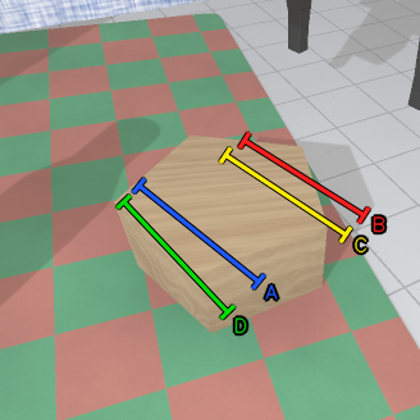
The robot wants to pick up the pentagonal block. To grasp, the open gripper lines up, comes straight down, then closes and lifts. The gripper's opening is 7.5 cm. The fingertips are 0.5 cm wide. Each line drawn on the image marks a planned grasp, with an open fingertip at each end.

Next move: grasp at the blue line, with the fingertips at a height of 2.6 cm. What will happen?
It's held firmly, and lifts cleanly.
